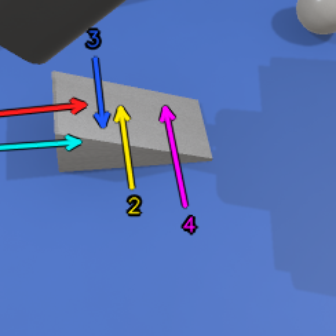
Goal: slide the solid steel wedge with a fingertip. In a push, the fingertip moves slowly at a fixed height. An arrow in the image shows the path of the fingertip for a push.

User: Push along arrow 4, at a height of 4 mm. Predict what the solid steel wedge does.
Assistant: It slides, and turns counterclockwise by about 40° (seen from above).
